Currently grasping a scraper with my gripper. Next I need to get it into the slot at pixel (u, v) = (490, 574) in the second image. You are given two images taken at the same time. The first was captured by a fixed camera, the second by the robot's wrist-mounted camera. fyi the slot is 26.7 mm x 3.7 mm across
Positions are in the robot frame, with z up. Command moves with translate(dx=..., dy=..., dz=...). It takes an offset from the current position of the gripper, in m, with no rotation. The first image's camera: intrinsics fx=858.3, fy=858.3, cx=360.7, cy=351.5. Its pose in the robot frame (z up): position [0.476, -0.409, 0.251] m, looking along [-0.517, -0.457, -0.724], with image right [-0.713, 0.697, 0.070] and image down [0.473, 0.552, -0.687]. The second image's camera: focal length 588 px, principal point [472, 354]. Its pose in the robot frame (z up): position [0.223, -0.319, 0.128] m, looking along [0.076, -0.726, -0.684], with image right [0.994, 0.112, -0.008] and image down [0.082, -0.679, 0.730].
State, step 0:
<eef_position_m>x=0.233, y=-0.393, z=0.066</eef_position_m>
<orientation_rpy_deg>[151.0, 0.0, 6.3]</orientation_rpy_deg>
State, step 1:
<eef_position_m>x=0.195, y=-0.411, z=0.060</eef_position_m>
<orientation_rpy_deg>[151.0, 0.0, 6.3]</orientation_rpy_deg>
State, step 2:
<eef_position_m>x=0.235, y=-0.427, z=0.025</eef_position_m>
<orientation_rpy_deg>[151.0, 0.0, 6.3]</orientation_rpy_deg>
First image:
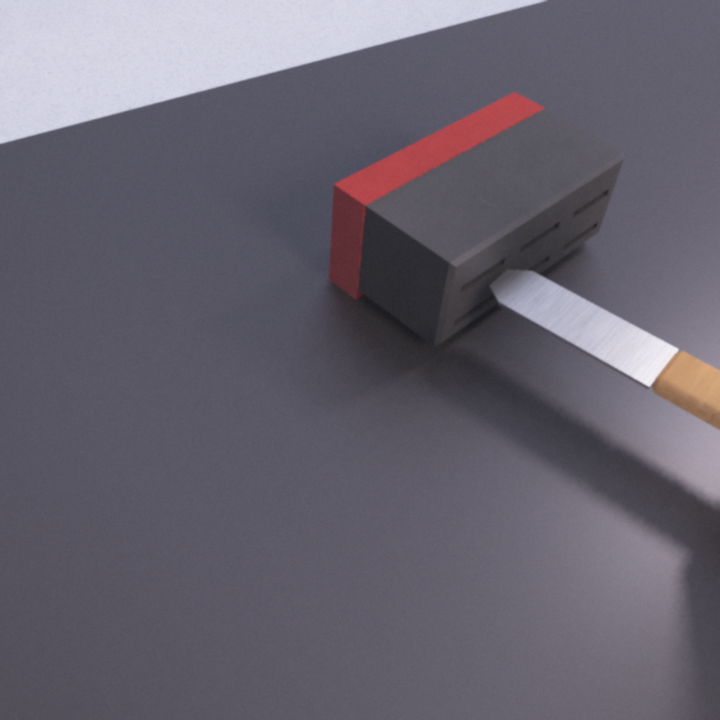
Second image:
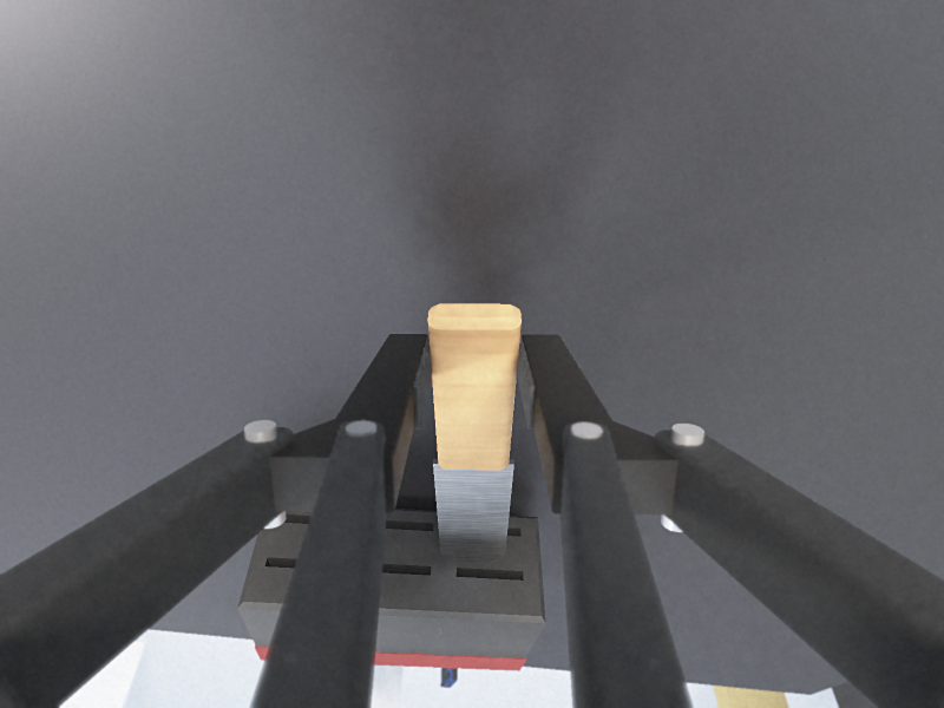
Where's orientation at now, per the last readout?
[151.0, 0.0, 6.3]
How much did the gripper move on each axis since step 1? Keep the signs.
x=0.040, y=-0.016, z=-0.035
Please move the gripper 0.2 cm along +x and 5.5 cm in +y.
translate(dx=0.002, dy=0.055, dz=0.000)
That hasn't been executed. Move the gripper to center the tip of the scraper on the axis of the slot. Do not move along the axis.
translate(dx=0.007, dy=0.000, dz=0.004)
